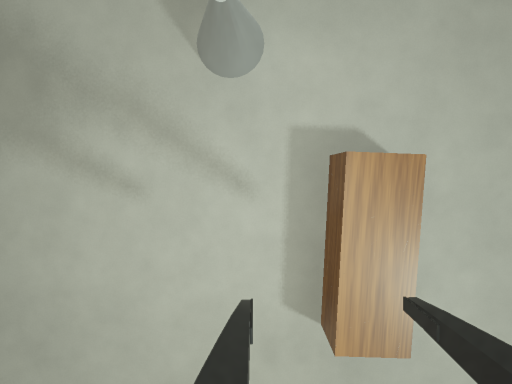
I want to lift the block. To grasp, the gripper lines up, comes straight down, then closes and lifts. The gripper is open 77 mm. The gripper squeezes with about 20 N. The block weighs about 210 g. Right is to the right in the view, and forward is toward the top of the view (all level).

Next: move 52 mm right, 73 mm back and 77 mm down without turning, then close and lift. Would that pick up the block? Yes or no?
No
